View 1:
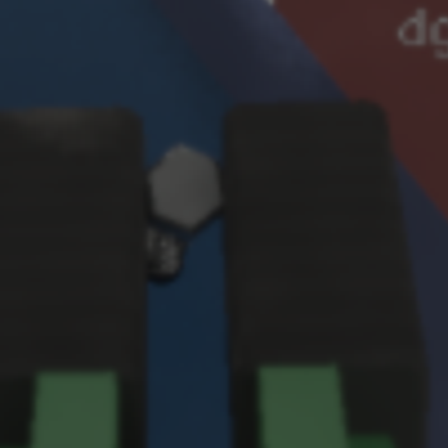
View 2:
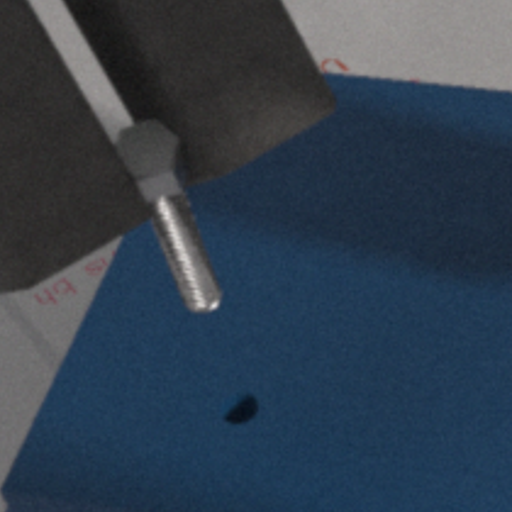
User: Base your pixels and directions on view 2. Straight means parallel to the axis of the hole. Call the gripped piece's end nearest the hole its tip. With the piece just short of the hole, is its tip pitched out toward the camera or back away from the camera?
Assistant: Back away from the camera

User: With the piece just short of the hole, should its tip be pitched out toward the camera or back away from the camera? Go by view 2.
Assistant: Out toward the camera
